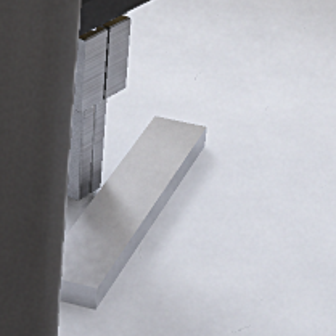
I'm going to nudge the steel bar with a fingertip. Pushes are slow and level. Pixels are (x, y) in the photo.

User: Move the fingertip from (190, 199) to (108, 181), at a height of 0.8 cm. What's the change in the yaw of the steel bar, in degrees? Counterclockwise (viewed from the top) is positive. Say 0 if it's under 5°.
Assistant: 26

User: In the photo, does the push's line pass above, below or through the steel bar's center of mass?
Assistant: Above it

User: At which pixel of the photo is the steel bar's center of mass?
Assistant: (127, 204)

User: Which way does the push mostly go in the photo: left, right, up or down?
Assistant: left
